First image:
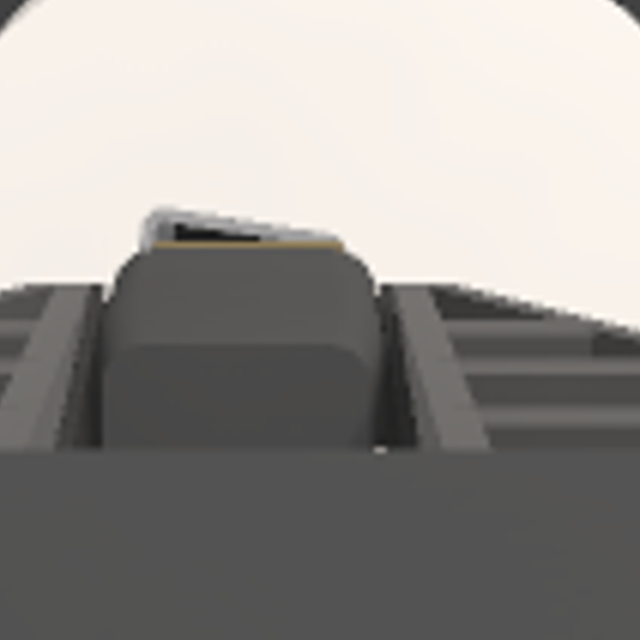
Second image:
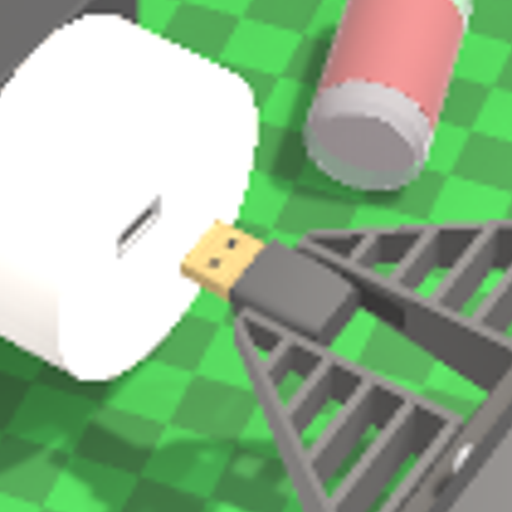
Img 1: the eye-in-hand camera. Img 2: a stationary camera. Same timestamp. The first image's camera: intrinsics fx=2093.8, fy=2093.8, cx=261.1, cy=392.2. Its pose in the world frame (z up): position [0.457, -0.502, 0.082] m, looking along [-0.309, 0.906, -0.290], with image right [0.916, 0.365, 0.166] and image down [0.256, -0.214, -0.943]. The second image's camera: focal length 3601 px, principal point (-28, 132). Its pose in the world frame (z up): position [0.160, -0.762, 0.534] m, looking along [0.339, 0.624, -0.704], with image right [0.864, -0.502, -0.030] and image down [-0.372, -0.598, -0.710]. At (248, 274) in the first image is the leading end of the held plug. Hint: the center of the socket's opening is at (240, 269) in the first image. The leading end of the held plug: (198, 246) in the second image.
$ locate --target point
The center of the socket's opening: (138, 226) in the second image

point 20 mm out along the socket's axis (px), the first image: (241, 348)
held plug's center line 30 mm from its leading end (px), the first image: (237, 418)
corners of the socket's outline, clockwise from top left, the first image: (156, 219), (335, 248), (322, 317), (145, 289)
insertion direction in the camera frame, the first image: [-0.01, -0.30, 0.96]
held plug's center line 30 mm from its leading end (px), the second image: (333, 319)
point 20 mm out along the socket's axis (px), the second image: (227, 272)
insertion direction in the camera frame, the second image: [-0.80, -0.41, 0.45]
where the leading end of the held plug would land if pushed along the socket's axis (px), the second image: (138, 215)
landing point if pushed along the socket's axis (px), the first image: (246, 227)
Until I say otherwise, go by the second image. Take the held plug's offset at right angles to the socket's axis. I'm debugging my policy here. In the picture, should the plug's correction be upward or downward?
Downward
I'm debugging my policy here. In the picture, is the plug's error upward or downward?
Upward
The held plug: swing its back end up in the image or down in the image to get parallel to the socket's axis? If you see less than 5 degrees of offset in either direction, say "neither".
neither
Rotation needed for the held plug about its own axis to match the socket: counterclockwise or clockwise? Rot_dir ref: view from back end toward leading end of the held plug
clockwise
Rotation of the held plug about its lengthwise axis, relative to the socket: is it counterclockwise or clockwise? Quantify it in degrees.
counterclockwise, 10 degrees
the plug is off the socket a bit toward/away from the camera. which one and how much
toward, 2.4 mm
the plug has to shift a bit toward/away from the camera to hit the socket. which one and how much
away, 2.4 mm
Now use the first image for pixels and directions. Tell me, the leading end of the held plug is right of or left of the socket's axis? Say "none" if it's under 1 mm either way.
none
